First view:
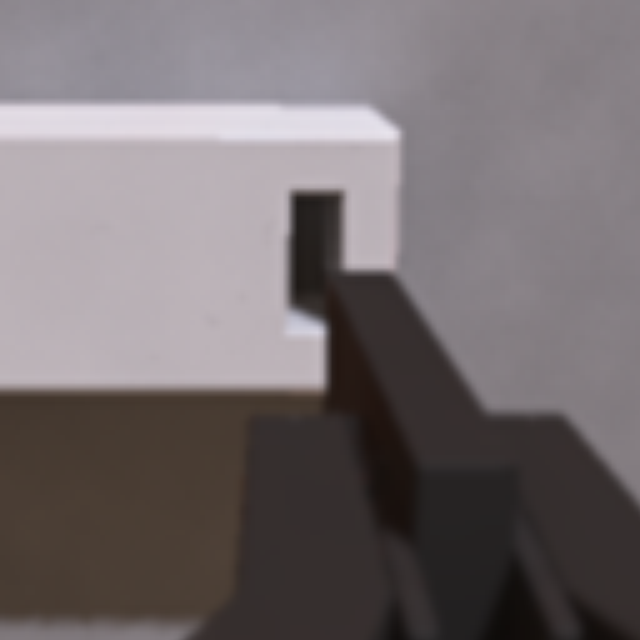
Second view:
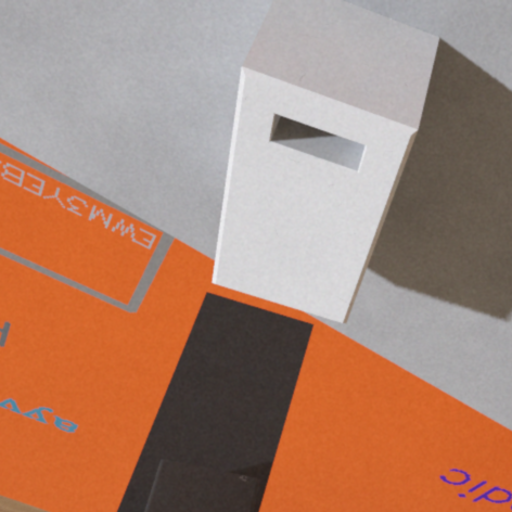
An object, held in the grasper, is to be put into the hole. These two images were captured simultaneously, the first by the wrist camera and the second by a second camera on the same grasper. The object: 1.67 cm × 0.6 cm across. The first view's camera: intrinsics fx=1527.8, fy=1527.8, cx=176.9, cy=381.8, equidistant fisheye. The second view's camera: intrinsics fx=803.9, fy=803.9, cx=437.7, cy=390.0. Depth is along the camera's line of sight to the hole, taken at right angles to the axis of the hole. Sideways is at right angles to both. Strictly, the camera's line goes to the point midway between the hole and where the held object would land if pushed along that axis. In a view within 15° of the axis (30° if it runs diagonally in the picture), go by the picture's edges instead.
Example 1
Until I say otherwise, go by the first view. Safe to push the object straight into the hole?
Yes. It's lined up and straight, so slide it straight in.
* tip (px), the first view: (356, 357)
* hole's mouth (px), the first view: (315, 262)
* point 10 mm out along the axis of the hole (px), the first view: (322, 279)
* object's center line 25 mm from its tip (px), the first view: (392, 439)
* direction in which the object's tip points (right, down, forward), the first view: [0.00, -0.27, 0.96]
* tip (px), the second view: (258, 319)
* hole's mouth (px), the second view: (317, 144)
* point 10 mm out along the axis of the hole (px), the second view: (305, 178)
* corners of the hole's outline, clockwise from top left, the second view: (275, 114), (365, 146), (357, 172), (270, 141)
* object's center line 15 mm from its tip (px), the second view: (231, 396)
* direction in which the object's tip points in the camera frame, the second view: [0.13, -0.80, 0.58]
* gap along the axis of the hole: 43.6 mm
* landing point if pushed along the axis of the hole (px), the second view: (318, 144)
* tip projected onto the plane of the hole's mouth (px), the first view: (315, 264)
